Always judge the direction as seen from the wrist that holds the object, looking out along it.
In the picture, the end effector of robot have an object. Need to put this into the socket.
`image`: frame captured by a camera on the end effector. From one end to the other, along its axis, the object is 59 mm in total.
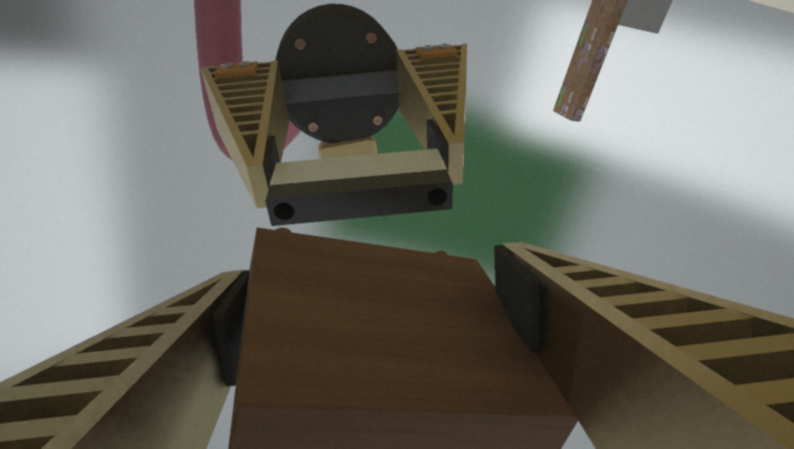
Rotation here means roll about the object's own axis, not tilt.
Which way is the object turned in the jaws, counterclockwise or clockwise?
Clockwise

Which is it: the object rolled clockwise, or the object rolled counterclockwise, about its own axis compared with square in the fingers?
Clockwise
